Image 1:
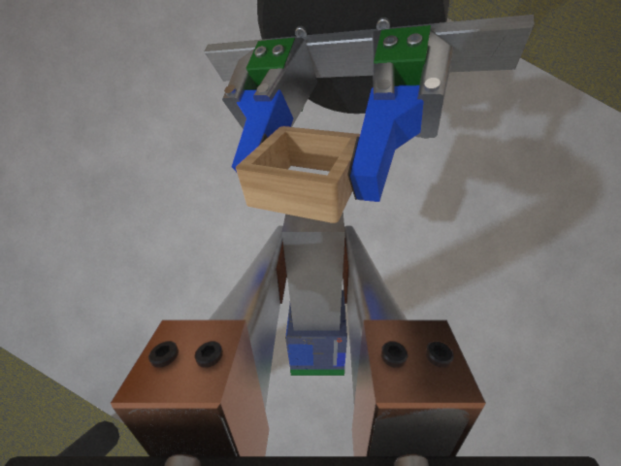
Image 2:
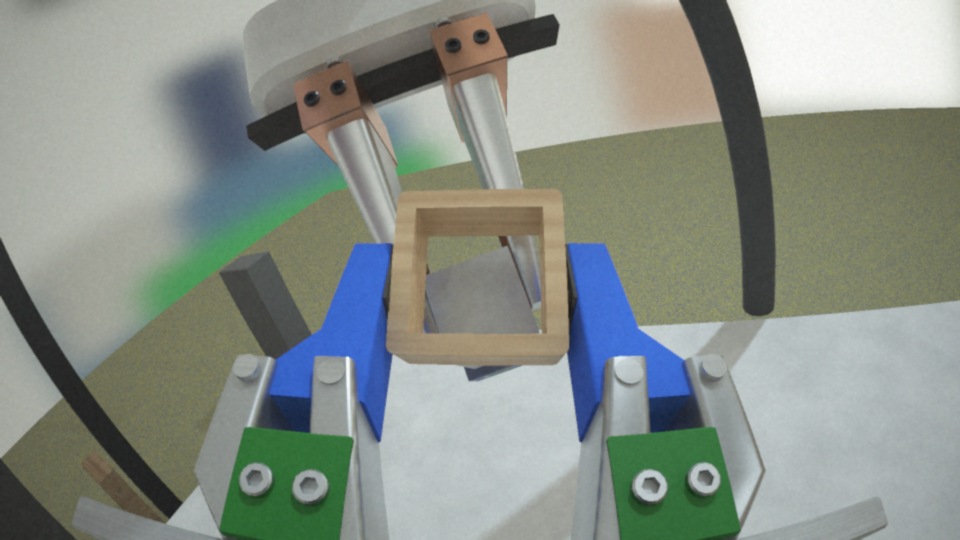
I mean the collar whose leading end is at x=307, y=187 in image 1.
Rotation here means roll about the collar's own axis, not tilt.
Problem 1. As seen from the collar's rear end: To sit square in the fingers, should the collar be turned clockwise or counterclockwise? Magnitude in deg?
Counterclockwise, 1°
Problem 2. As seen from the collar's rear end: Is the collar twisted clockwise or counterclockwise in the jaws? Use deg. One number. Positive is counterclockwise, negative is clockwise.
-1
